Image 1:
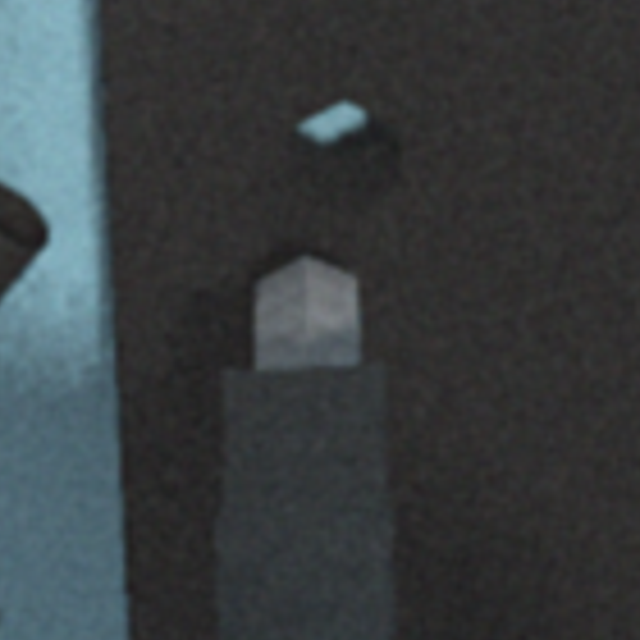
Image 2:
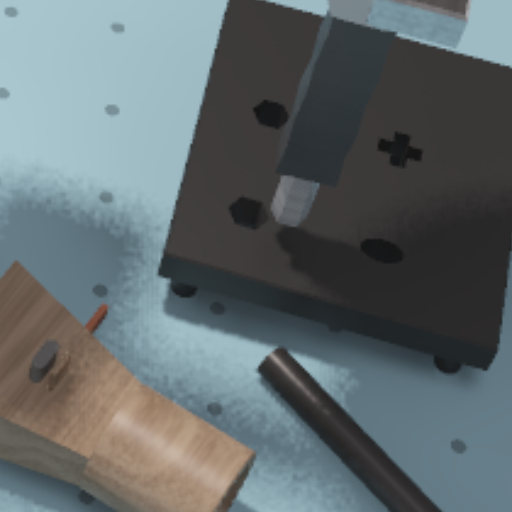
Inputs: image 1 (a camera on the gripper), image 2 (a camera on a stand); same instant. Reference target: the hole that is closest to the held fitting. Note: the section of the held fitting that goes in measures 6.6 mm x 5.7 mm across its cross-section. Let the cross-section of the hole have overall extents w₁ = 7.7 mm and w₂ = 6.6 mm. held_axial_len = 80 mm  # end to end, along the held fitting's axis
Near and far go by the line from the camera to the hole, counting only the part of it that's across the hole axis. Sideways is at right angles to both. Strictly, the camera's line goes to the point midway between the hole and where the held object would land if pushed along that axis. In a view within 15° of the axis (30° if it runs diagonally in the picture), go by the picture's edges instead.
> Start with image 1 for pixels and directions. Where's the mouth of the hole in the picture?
(344, 160)

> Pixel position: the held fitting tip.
(308, 302)

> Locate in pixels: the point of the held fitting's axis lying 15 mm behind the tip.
(309, 450)

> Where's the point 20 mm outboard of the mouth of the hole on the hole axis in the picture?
(350, 343)

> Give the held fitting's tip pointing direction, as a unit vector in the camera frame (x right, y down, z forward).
[0.00, -0.49, 0.87]

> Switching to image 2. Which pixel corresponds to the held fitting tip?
(288, 213)

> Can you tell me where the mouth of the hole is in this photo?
(248, 213)

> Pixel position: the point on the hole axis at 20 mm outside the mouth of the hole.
(273, 144)

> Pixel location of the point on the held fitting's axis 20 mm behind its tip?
(315, 143)

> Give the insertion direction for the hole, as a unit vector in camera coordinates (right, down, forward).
[-0.08, 0.64, 0.76]

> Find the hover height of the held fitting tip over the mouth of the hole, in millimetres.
5.7 mm

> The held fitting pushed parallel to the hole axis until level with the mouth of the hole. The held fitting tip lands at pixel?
(281, 232)

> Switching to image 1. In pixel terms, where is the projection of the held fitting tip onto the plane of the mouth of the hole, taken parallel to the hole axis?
(308, 252)

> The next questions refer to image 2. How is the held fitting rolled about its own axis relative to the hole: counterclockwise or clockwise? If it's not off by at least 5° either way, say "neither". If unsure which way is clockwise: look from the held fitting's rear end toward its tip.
neither

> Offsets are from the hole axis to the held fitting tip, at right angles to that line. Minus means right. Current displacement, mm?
-6.5 mm

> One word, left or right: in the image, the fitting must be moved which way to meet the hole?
left

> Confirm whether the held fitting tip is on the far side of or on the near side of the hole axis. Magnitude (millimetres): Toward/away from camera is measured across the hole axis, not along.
near side, 1.5 mm

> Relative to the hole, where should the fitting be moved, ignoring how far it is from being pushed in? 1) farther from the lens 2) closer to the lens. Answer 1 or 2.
1

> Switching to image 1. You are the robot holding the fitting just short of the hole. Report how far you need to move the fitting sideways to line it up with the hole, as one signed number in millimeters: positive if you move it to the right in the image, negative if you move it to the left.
+2.3 mm

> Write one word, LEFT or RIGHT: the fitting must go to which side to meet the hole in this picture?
RIGHT

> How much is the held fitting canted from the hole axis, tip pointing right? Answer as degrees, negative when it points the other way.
0
